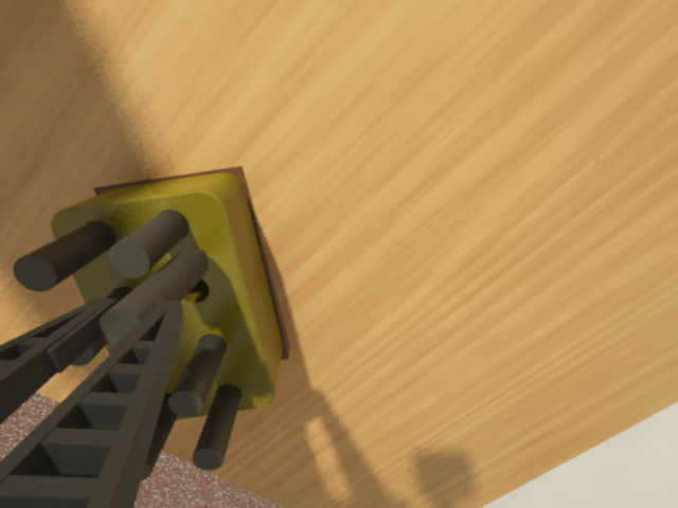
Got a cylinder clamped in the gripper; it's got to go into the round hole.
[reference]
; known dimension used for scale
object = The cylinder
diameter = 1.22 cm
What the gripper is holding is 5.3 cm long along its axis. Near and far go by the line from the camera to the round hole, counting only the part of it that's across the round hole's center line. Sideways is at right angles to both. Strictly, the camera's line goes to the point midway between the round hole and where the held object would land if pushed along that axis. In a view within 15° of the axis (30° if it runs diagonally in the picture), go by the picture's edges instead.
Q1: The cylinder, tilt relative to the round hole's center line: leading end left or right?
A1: right
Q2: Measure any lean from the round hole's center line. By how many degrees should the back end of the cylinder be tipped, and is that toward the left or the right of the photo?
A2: 4°, toward the right.
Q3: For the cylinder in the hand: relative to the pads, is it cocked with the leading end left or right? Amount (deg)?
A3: 0 degrees
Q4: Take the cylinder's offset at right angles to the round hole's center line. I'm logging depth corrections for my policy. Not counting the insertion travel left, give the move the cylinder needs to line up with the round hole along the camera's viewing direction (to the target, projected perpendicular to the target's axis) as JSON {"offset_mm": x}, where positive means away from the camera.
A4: {"offset_mm": 17}
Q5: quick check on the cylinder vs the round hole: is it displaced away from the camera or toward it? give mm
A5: toward the camera, 17 mm
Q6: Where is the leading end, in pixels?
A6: (199, 256)
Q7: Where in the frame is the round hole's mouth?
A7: (193, 289)
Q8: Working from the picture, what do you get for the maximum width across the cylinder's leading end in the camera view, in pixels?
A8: 16 px
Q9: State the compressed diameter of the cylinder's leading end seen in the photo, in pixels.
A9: 14 px
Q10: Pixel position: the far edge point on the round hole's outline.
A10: (186, 300)
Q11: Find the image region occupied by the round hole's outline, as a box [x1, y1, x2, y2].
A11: [178, 276, 209, 302]
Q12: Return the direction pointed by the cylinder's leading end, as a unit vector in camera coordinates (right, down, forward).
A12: [0.01, -0.36, 0.93]
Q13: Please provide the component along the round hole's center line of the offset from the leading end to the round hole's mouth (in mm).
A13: 5 mm
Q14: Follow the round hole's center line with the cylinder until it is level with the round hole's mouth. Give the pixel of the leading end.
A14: (203, 252)
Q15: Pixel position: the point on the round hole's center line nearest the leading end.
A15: (190, 295)
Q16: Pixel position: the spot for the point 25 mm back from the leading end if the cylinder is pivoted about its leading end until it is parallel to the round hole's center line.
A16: (176, 285)
